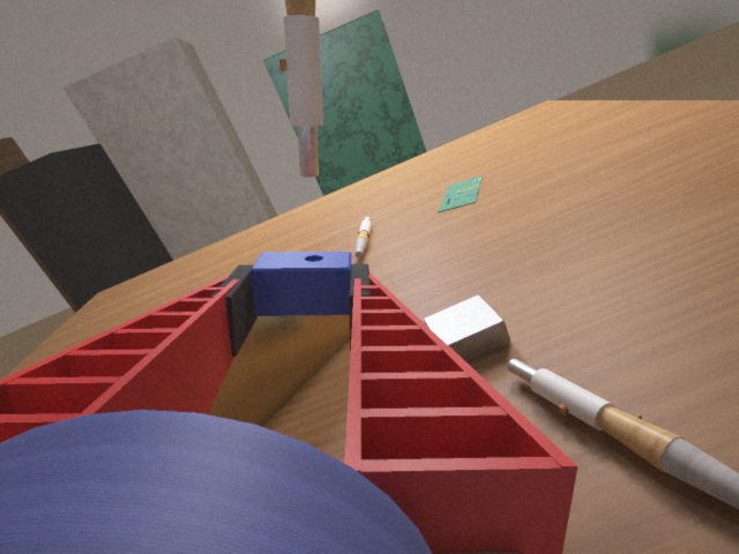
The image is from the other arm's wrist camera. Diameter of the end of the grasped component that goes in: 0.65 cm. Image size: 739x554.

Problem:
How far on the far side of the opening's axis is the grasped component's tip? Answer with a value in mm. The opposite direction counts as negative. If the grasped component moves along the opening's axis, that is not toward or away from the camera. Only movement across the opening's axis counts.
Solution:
0
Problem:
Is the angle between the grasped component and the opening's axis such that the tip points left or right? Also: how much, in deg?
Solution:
0 degrees
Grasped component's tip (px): x=309, y=175
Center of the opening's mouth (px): x=314, y=258
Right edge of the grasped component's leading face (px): x=318, y=175
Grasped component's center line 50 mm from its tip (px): x=300, y=11
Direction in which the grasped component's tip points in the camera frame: [0.00, 0.93, 0.38]
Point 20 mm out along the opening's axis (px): x=311, y=206
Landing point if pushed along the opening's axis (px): x=314, y=258
